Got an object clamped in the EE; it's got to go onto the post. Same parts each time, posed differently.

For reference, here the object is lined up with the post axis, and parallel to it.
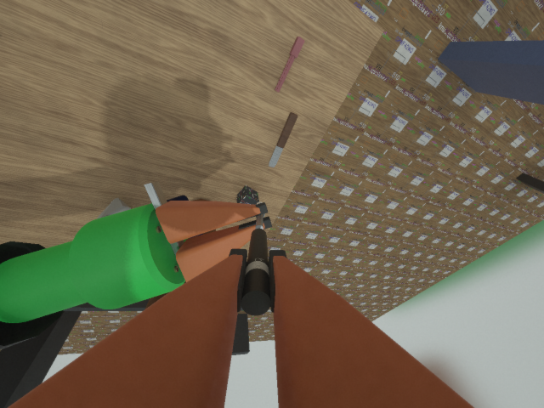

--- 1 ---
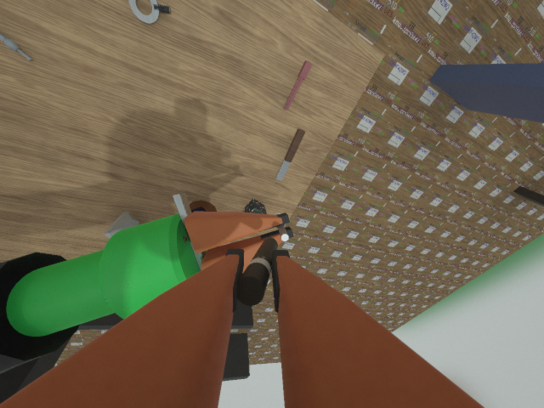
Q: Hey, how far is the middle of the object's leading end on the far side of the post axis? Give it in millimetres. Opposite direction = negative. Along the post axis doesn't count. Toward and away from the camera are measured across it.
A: -3

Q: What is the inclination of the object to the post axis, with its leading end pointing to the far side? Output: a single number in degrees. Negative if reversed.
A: 8.4

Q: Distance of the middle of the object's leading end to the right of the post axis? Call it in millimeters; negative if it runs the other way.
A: -11
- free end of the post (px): [284, 237]
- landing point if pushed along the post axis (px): [269, 237]
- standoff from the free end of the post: 14 mm

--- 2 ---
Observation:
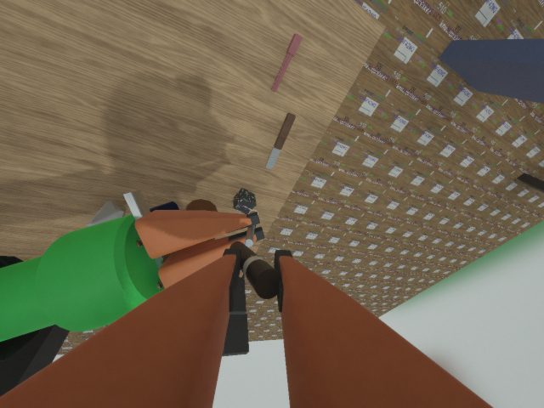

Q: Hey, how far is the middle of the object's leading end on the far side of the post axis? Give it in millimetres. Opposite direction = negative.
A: 4

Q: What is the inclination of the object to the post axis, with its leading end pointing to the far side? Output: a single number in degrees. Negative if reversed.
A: 18.4

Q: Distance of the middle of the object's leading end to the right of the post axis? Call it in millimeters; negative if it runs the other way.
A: -6
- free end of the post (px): [248, 243]
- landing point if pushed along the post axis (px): [237, 247]
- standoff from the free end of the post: 2 mm

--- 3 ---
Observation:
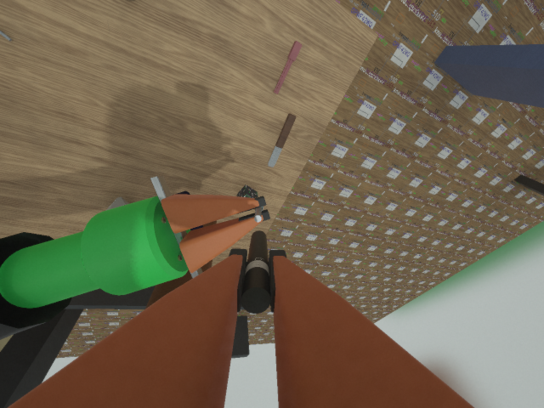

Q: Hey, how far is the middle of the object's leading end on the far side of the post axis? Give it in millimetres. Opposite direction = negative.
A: 6

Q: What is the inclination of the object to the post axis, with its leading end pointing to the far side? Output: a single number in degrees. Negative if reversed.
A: 1.9

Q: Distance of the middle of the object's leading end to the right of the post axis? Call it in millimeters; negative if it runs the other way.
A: 1
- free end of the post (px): [257, 218]
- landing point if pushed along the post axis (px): [259, 225]

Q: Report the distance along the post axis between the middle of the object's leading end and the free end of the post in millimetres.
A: Hard to tell from this far: roughly 20 to 35 mm. A closer look would help.

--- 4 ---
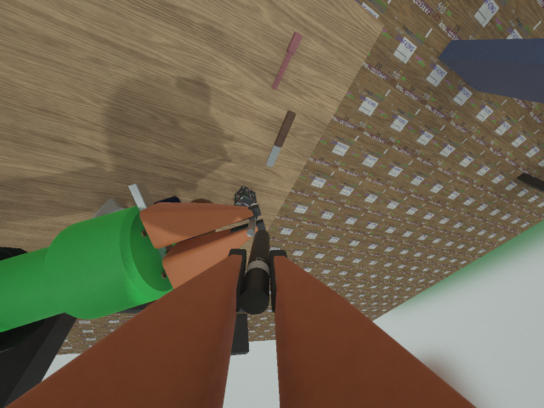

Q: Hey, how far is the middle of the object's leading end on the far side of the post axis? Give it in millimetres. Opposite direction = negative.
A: 1

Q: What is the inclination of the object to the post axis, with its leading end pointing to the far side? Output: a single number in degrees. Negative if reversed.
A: 1.5

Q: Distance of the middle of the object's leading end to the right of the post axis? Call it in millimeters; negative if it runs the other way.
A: 7
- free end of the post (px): [250, 233]
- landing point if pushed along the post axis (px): [262, 234]
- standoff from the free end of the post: 4 mm

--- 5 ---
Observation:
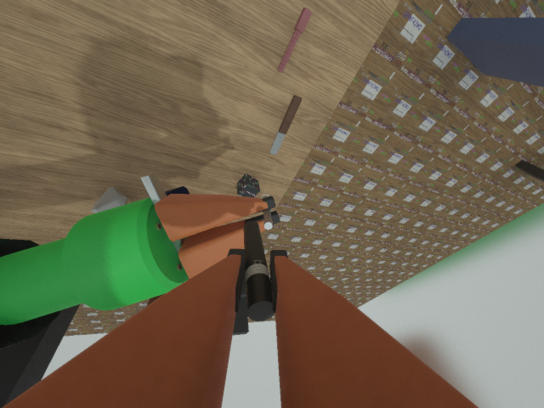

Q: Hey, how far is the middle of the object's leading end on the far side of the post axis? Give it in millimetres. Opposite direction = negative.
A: -1

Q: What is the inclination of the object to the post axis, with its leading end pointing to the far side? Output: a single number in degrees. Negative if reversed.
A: -5.6

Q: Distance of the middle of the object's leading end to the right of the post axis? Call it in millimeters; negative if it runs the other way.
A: -11
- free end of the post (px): [268, 225]
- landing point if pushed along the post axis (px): [251, 225]
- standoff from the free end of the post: 3 mm
